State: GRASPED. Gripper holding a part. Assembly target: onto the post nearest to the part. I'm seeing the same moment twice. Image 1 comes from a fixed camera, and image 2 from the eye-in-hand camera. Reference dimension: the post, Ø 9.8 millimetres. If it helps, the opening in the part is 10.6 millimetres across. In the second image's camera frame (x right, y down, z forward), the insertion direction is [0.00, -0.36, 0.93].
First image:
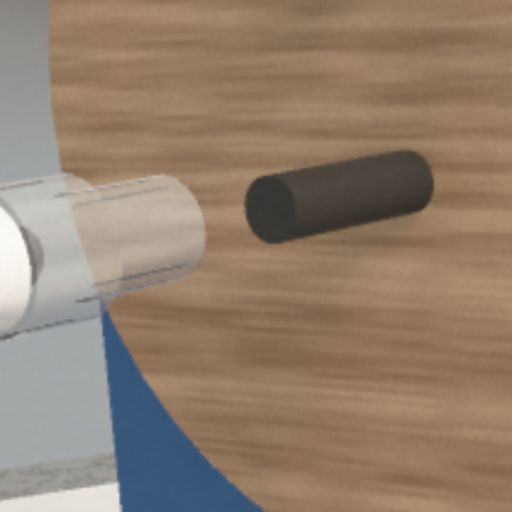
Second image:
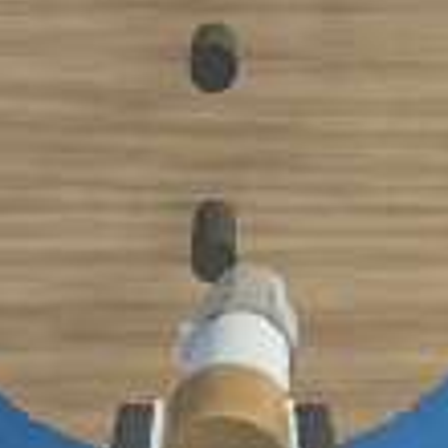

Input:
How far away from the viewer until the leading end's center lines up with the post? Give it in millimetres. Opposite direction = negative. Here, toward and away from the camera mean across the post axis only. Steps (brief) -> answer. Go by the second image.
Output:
The second image: leading end at [249, 297], post at [213, 261]
The first image: leading end at [170, 227], post at [270, 209]
Let g be the gap along the axis, d the offset away from the second image's camera, and s the offset to the right in the second image
s ≈ 6.9 mm
In the second image it looks 6.7 mm out along the axis: 0.3 g + 0.95 d - 0.04 s = 6.7
In the first image it looks 13.1 mm out along the axis: 0.67 g + 0.11 d - 0.73 s = 13.1
Solving: g = 27.3 mm, d = -1.3 mm
Answer: 1.3

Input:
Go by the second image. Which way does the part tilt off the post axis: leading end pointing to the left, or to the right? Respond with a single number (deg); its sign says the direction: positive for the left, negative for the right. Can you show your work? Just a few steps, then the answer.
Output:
Leading end at [249, 297]
50 mm back along its center line: [233, 406]
If it were straight, that would be at [254, 403]
The difference has a component of 21.5 px to the left
At about 6.49 px/mm, that's 21.5 / 6.49 = 3.3 mm
Its rear end leans asin(3.3 / 50) = 4° that way, so its leading end points to the right
Answer: -4
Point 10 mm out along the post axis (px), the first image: [222, 219]
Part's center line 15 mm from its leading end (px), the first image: [81, 245]
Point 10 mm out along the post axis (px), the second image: [213, 276]
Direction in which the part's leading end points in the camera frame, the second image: [0.07, -0.37, 0.93]
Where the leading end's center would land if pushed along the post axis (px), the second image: [246, 254]
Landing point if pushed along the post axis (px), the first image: [306, 200]

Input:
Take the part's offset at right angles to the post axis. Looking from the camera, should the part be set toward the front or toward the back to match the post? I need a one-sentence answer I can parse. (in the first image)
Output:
It should be set toward the back.

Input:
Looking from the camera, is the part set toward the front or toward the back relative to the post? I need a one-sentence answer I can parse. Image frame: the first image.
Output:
It is set toward the front.

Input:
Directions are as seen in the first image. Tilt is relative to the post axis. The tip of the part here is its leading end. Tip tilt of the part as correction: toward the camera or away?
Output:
As correction, the tip should be tilted 4° away from the camera.

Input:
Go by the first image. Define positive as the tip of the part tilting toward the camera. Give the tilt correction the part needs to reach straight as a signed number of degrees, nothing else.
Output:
-4
